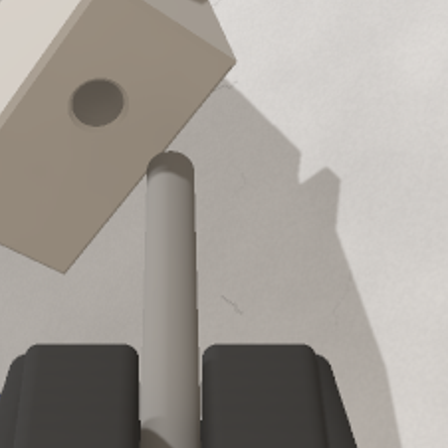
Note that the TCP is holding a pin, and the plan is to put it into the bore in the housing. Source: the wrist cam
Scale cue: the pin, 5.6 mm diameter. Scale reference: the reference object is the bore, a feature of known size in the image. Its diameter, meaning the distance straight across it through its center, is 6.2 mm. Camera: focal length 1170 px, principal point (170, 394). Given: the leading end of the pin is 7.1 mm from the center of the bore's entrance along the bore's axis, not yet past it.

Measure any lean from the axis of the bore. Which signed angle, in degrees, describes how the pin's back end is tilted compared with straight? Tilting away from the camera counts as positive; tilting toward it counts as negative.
-3°
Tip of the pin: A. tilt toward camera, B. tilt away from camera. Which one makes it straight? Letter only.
A
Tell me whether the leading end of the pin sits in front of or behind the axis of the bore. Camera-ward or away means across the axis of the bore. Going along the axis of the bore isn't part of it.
behind
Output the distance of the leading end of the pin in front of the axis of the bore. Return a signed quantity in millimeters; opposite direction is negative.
-7.0
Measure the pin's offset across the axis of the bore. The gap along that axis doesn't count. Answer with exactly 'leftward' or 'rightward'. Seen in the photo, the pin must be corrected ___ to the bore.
leftward
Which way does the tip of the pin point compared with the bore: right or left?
Right
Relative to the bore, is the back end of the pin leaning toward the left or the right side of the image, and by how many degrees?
Toward the left side, 10 degrees
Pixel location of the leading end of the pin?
(170, 171)
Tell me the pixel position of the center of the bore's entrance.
(98, 106)
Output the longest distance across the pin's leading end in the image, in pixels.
47 px
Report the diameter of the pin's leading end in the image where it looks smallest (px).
40 px
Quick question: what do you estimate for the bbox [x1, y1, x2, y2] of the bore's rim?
[72, 82, 124, 129]
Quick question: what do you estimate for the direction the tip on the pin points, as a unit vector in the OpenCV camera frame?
[0.00, -0.70, 0.72]
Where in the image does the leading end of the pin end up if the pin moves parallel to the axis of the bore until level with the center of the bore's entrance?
(159, 139)
